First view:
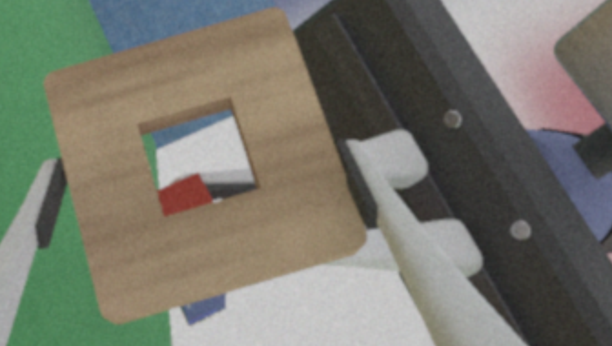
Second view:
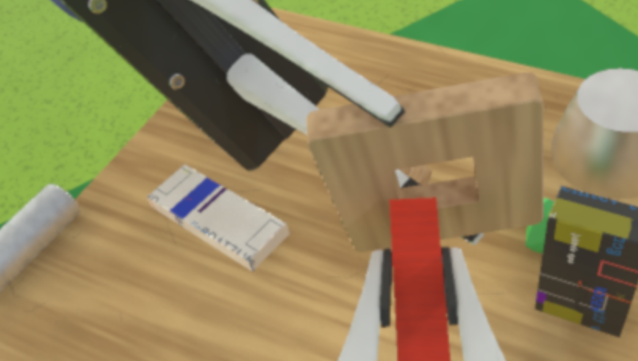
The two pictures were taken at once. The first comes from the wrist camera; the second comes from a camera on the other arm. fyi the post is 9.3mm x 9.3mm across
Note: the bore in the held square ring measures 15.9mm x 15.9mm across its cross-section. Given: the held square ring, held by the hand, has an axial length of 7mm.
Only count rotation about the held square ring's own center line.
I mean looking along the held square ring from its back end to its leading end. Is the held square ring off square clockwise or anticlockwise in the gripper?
Anticlockwise
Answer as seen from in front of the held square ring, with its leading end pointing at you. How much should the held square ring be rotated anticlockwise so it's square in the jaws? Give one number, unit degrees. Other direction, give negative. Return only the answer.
13
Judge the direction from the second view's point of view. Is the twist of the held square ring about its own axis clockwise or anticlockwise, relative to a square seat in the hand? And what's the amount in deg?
13° clockwise
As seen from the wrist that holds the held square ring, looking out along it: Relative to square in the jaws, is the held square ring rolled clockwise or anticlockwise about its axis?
Anticlockwise
